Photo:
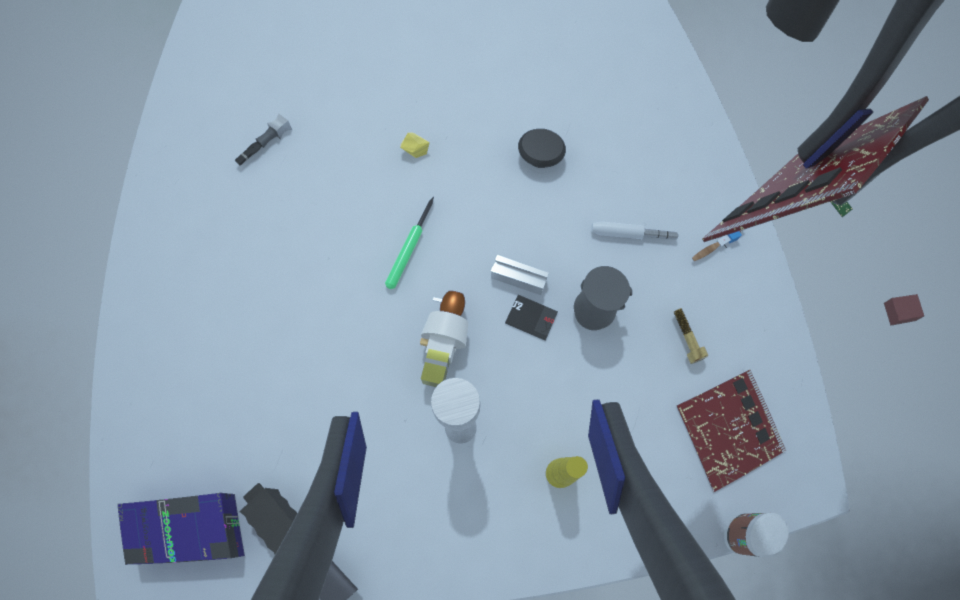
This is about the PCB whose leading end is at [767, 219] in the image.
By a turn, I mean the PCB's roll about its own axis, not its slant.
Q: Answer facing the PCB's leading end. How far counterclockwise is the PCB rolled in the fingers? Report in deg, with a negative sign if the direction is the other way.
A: -18
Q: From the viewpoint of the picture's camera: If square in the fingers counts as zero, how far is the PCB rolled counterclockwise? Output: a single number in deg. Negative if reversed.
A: -18
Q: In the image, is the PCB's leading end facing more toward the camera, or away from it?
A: toward
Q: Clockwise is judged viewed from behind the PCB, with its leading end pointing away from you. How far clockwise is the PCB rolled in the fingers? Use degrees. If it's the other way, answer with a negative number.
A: -18
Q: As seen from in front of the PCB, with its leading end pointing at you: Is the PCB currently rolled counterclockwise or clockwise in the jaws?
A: clockwise
